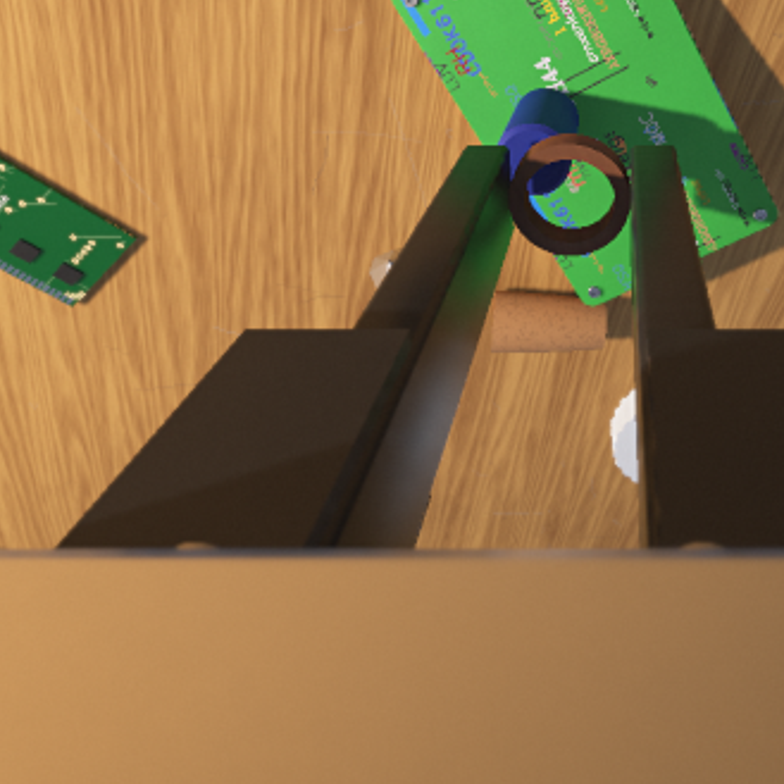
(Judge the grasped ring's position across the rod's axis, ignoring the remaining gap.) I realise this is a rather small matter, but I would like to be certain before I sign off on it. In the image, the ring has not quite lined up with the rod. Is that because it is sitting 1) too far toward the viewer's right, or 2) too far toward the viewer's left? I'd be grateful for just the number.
1
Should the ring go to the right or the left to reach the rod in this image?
The left
